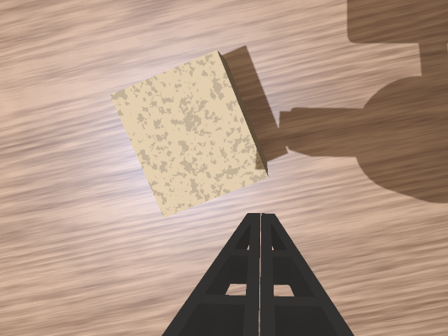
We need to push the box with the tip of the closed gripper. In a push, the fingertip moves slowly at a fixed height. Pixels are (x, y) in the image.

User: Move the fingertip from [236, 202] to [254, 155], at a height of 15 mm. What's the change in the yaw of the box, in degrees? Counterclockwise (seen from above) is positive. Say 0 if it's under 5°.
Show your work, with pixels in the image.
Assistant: In the image, it goes mostly up.
The center of mass is at [197, 132]. Projected to the push's height, it's at [201, 130].
The push's line passes right of the center of mass.
Pushing up, right of the center of mass, turns it counterclockwise.
Answer: 15
